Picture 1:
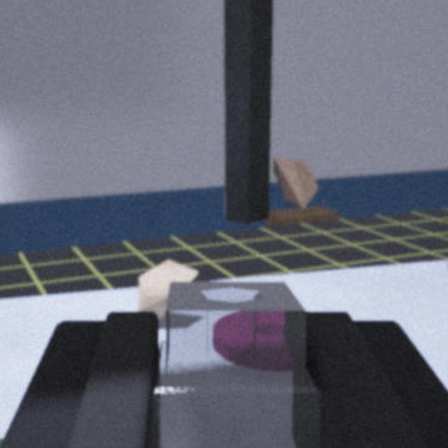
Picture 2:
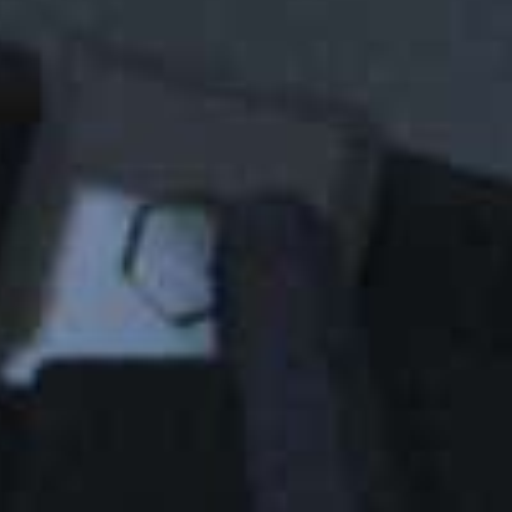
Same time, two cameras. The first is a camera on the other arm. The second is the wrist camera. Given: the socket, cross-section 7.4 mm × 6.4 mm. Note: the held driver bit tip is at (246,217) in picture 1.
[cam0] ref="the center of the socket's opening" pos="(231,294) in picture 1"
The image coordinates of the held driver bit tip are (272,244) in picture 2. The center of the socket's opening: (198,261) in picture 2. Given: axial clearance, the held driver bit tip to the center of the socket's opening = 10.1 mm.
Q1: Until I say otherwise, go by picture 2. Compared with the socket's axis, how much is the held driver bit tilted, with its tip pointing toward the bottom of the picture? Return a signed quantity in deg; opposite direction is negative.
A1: -15

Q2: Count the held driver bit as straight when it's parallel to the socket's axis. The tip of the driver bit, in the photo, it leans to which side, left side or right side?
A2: right

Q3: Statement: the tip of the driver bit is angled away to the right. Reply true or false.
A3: true

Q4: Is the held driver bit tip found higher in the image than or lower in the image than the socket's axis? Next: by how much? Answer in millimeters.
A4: higher, 1 mm

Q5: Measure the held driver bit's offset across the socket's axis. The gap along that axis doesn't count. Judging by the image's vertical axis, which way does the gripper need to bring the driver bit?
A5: Down
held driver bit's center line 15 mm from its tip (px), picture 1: (247,106)
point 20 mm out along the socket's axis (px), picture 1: (231,142)
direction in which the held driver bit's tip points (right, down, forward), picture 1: [0.02, 0.95, 0.32]
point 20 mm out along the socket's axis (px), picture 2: (247,281)
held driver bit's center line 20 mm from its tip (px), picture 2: (294,388)
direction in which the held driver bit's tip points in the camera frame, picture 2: [-0.02, -0.14, 0.99]
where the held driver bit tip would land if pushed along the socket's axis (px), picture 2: (245,237)
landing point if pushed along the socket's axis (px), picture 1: (246,291)
